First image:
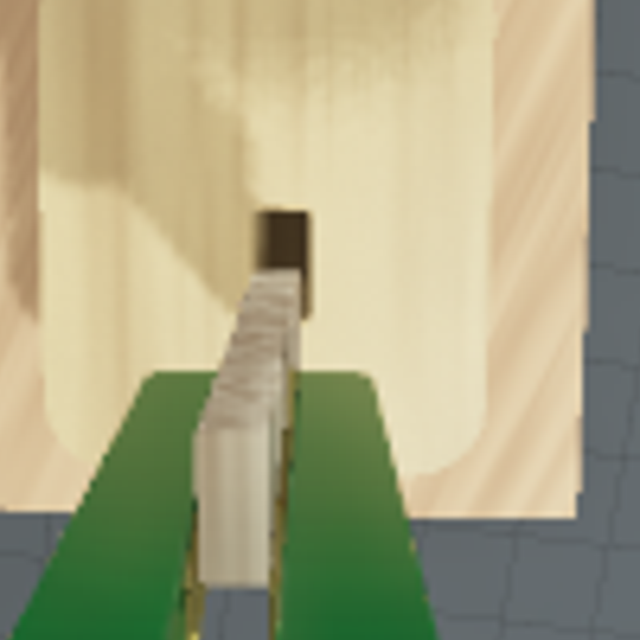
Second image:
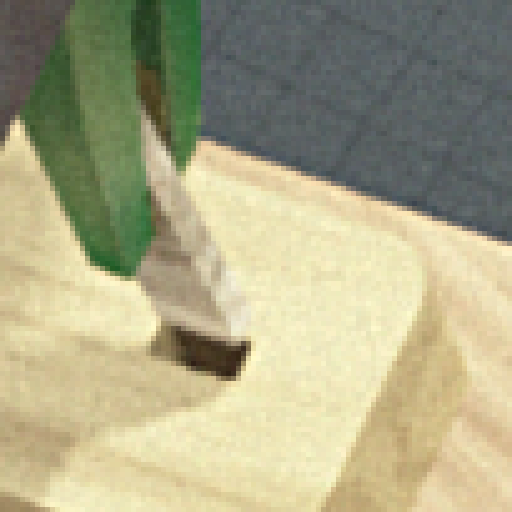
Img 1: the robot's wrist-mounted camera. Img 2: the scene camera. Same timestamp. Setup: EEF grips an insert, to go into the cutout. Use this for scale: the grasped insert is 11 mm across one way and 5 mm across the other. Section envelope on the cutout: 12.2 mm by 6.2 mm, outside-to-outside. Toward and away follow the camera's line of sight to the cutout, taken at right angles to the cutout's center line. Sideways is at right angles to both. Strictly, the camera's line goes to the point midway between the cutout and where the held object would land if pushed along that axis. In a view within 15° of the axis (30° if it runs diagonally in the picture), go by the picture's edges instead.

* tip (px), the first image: (277, 324)
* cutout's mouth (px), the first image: (280, 266)
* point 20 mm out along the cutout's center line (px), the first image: (271, 301)
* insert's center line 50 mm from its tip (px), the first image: (244, 459)
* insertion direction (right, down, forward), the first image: [0.00, -0.14, 0.99]
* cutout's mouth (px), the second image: (198, 345)
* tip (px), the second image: (206, 315)
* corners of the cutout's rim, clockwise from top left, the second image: (164, 309), (253, 340), (233, 382), (143, 351)
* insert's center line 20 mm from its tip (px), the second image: (165, 243)
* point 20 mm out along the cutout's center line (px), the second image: (158, 275)
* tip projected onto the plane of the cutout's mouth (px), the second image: (228, 355)
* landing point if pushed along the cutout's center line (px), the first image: (282, 302)
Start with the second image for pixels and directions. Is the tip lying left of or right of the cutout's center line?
right
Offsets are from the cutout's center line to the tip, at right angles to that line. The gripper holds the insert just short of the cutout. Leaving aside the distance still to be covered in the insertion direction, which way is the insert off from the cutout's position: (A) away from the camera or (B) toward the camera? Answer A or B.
B
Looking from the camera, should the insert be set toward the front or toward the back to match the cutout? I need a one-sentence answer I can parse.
It should be set toward the back.
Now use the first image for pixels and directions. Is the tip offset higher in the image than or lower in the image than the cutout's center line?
lower
